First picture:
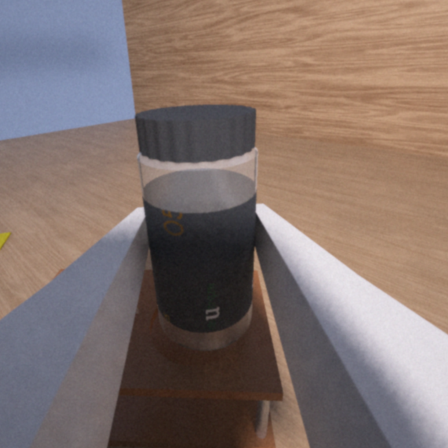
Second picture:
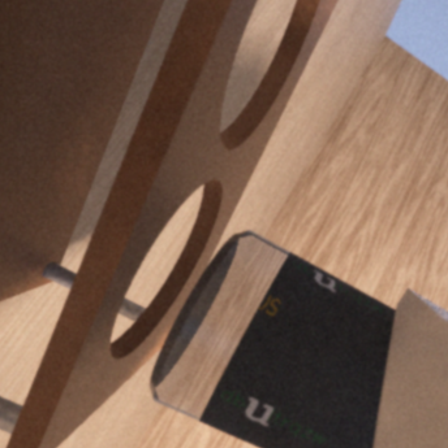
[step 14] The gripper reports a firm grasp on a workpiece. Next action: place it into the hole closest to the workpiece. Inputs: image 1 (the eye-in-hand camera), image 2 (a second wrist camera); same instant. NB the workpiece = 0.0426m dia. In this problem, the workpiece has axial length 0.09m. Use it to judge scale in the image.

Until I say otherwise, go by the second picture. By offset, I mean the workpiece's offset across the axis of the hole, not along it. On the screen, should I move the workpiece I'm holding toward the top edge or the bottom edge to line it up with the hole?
top
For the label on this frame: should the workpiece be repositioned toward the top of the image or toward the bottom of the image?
Top
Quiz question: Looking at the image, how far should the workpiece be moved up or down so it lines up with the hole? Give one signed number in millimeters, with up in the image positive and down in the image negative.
+5.3 mm
